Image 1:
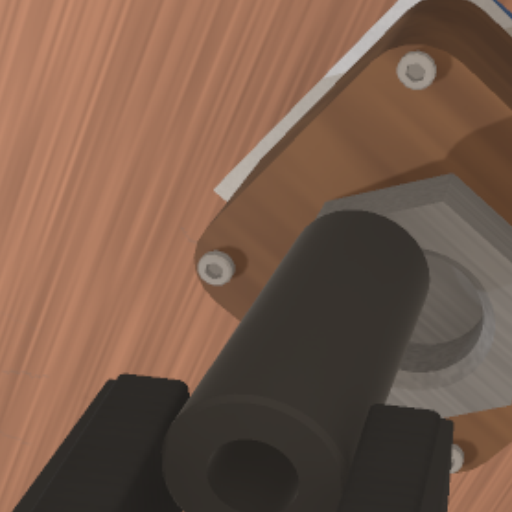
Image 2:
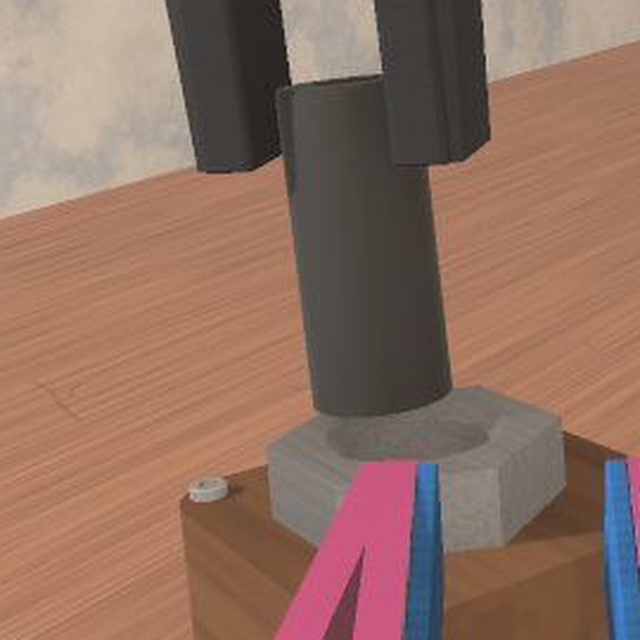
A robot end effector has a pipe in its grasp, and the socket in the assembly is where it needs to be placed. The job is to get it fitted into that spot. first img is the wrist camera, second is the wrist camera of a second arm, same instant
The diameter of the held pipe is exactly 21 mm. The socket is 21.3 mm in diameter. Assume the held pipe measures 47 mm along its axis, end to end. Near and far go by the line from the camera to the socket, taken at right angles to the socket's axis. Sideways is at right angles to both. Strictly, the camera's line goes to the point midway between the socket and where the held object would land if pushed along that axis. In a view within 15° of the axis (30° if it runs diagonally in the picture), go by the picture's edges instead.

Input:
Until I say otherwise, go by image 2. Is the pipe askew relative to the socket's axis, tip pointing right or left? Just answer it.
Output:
right
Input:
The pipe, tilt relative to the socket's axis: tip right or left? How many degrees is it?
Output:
2° right
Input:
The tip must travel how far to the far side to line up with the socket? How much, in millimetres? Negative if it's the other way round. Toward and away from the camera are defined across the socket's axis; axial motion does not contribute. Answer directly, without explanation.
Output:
-10.9
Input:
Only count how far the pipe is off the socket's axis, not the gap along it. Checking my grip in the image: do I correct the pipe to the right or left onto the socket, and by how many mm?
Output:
Right, 4.1 mm
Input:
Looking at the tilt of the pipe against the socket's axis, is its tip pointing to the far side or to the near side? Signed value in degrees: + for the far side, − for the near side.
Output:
-1
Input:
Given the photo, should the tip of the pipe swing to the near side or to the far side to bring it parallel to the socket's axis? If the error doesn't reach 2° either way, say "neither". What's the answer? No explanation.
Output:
neither
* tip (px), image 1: (359,273)
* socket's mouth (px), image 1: (412,320)
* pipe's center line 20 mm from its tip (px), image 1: (322,345)
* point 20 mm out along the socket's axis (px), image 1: (387,396)
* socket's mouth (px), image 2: (414,430)
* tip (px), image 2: (383,394)
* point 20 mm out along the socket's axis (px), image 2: (402,292)
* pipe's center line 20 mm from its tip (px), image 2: (367,262)
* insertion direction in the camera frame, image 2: [0.08, 0.99, 0.11]
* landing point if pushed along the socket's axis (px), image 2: (384,410)
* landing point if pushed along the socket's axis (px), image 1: (363,266)
